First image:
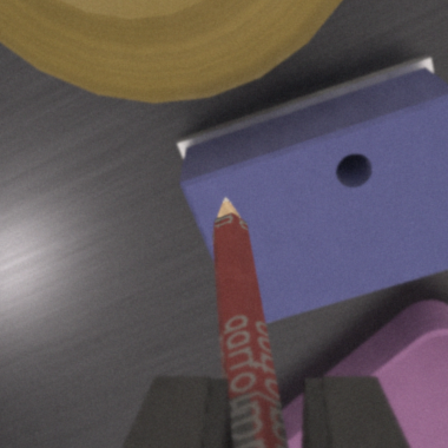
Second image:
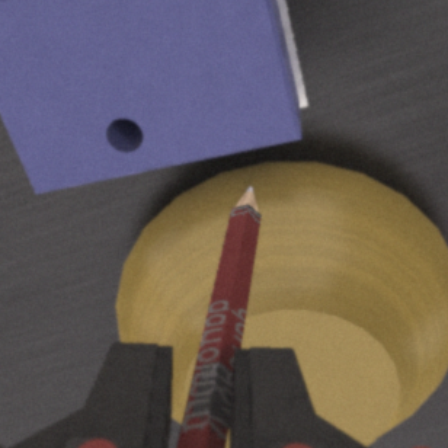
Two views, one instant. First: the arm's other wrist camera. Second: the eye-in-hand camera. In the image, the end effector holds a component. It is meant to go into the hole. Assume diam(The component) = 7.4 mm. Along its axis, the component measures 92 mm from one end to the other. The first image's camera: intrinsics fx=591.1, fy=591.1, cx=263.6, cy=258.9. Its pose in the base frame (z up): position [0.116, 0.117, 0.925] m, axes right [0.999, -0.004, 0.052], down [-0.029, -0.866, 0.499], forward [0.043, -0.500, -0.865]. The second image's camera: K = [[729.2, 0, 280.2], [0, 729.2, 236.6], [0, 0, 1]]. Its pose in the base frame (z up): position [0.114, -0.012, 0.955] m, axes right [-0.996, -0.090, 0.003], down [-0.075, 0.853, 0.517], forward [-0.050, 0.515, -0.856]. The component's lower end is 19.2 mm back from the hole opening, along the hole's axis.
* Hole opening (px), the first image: [354, 170]
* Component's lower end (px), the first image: [225, 199]
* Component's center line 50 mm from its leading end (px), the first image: [243, 341]
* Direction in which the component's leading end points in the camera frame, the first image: [-0.11, -0.50, 0.86]
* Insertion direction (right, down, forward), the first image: [-0.05, -0.50, 0.86]
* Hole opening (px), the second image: [124, 135]
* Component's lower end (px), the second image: [250, 188]
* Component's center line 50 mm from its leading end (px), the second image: [224, 323]
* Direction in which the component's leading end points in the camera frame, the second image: [0.05, -0.51, 0.86]
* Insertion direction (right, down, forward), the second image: [0.00, -0.52, 0.86]
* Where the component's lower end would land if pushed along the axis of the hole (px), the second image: [253, 152]
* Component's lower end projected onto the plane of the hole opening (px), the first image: [226, 167]
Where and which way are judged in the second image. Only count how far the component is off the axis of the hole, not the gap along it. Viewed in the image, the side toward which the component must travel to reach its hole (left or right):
Left
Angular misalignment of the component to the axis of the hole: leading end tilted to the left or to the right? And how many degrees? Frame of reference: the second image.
Right, 3°
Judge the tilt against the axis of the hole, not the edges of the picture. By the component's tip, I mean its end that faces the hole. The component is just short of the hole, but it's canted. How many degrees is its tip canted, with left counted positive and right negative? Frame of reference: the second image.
-3°
